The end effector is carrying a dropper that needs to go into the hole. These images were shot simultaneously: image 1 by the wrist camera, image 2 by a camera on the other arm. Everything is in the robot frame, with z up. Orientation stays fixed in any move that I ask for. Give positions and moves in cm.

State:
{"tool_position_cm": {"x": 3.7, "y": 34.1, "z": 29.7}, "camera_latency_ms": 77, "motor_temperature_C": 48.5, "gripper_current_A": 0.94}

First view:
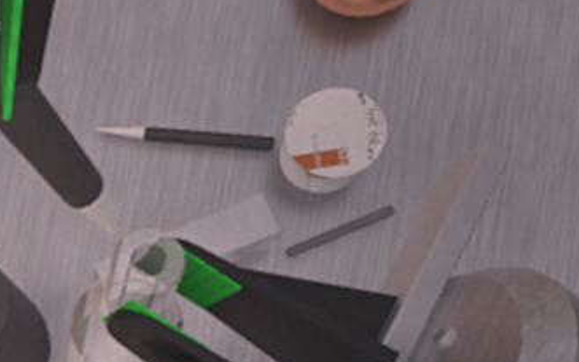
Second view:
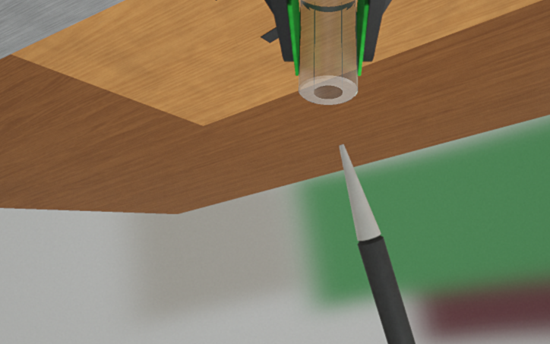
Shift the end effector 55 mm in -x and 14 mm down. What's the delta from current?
{"x": -5.5, "y": 0.0, "z": -1.4}
